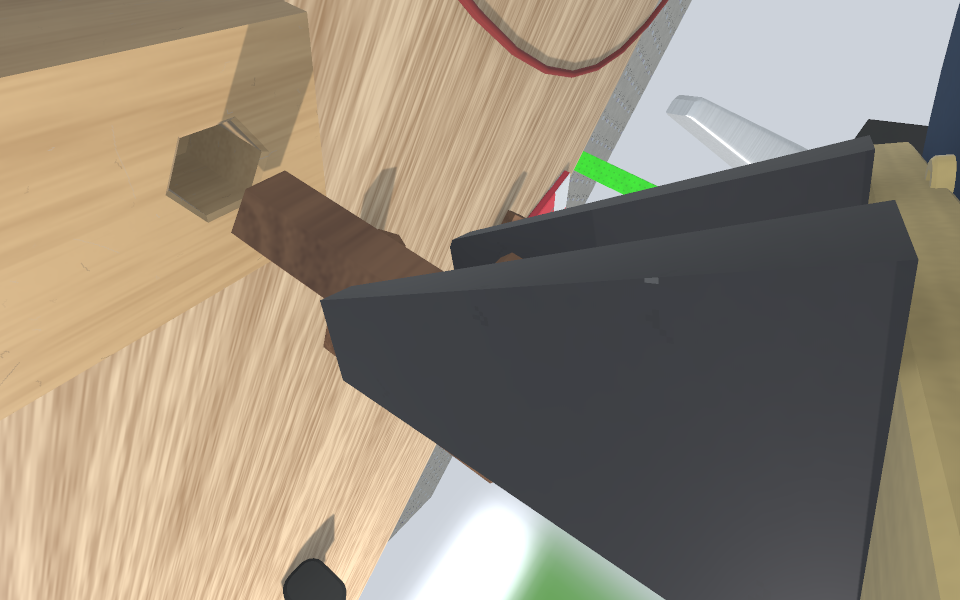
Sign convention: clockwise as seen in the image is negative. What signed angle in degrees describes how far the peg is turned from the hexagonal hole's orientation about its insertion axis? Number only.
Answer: -2
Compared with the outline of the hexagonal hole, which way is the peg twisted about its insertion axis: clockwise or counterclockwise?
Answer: It's twisted clockwise.
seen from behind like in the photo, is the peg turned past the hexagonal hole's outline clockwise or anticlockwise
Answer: clockwise
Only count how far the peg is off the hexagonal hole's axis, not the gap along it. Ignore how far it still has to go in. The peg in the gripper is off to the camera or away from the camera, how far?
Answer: Away from the camera, 5 mm.
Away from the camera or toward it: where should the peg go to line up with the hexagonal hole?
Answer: Toward it
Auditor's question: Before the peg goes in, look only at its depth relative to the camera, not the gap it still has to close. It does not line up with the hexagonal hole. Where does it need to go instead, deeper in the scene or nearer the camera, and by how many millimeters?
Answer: Nearer the camera, 5 mm
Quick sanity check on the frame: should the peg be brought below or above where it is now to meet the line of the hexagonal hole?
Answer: Above
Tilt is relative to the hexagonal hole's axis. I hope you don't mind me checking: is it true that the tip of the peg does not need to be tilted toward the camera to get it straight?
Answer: Yes
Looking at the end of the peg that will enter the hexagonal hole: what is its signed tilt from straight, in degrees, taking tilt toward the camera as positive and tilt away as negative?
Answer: 5°
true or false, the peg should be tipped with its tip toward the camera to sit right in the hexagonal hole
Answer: false
